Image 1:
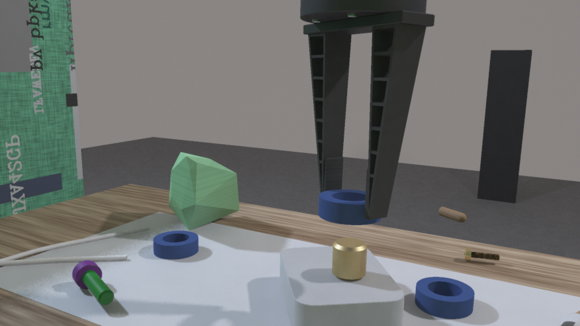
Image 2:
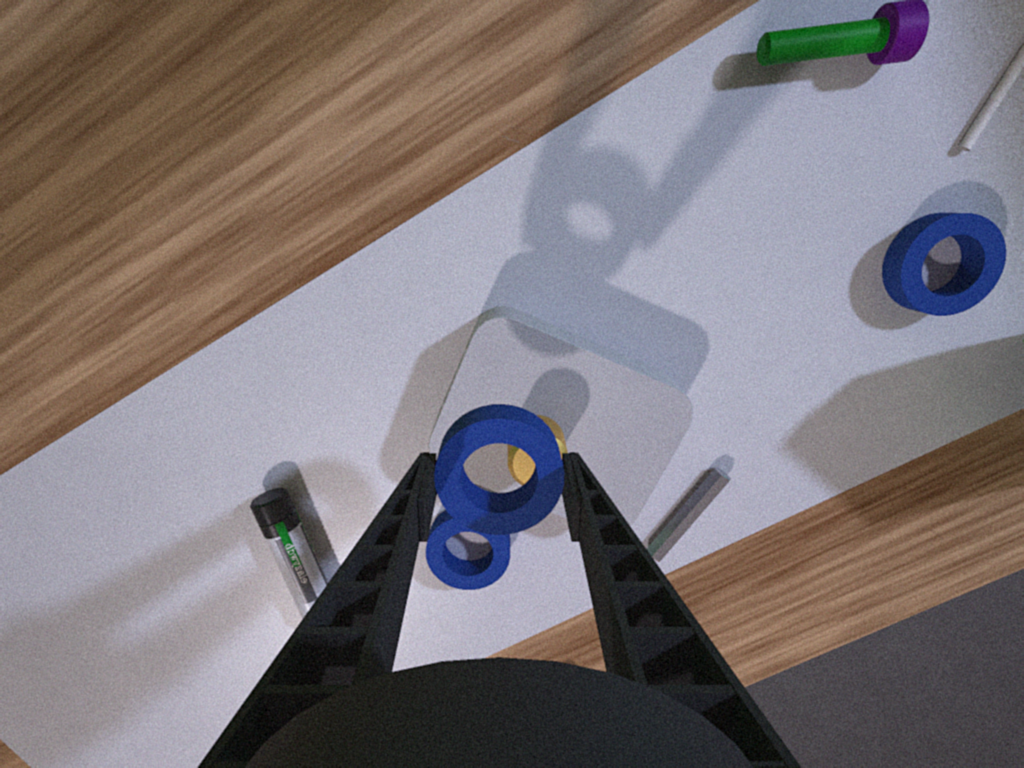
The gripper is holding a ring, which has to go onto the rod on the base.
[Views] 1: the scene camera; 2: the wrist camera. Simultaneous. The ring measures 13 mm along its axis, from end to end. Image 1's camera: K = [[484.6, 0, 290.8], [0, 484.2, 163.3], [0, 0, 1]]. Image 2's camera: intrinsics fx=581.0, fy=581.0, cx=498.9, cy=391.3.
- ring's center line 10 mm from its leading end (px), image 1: (350, 200)
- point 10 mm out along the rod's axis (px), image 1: (350, 228)
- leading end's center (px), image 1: (349, 216)
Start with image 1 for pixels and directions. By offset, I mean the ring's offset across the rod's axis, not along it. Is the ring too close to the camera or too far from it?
Too close
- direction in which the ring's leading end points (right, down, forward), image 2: [0.00, -0.33, 0.94]
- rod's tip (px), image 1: (350, 242)
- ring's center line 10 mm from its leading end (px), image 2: (499, 475)
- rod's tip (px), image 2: (538, 464)
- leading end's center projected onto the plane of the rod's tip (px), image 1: (348, 252)
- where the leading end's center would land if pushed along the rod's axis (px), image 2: (500, 432)
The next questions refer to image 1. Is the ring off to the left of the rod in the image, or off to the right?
It's off to the left.
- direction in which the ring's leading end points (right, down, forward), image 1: [-0.03, 0.99, 0.17]
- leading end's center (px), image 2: (499, 460)
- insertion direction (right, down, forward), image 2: [0.01, -0.31, 0.95]
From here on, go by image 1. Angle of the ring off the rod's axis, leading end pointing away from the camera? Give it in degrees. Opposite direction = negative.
-1.5
